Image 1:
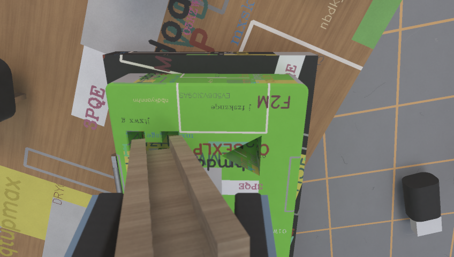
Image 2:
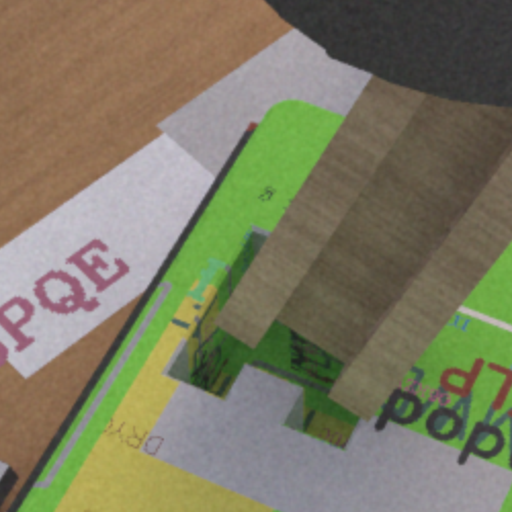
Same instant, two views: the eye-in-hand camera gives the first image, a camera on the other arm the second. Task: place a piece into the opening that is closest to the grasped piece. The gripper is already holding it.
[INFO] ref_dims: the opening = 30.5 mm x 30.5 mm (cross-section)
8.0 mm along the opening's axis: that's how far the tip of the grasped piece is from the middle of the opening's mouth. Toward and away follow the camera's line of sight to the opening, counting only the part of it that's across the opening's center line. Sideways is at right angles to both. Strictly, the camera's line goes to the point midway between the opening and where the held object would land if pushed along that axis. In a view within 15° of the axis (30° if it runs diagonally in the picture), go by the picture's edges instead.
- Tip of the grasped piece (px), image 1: (159, 160)
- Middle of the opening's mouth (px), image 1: (154, 155)
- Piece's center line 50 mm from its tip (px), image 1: (166, 198)
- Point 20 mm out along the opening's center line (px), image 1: (144, 172)
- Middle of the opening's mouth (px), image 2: (296, 333)
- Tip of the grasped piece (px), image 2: (326, 312)
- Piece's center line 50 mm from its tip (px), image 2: (463, 119)
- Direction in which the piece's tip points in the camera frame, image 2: [-0.37, 0.59, 0.72]
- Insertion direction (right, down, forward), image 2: [-0.01, 0.61, 0.79]
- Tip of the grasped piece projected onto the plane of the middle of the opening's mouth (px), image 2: (325, 340)
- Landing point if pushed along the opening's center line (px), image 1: (162, 153)
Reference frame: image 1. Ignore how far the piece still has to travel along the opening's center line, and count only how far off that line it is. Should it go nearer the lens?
No
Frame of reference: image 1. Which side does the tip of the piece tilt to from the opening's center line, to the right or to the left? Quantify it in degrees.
Left, 11°
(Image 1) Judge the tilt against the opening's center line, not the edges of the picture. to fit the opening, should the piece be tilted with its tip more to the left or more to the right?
right
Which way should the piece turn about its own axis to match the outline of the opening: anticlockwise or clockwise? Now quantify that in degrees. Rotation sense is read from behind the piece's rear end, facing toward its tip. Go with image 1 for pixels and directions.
0°
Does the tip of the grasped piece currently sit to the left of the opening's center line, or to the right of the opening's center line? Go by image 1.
Right
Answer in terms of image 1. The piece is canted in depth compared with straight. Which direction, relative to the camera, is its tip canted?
Away from the camera
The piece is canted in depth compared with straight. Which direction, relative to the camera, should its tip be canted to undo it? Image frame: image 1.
Toward the camera
